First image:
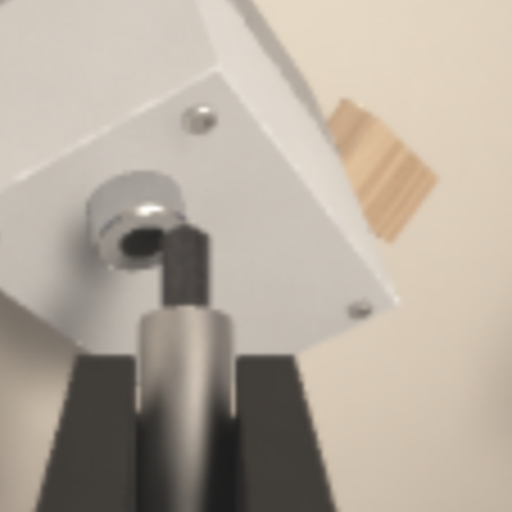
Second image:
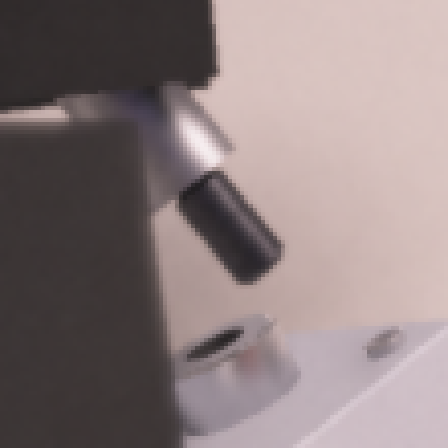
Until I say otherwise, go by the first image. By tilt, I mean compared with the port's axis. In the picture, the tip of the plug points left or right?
right
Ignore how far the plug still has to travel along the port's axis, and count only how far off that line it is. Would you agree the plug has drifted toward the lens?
Yes
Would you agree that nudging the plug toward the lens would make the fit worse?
Yes
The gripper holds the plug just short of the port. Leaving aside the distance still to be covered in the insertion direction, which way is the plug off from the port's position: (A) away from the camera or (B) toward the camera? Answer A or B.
B
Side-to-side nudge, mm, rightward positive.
-5 mm
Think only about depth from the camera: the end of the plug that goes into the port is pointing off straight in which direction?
Toward the camera
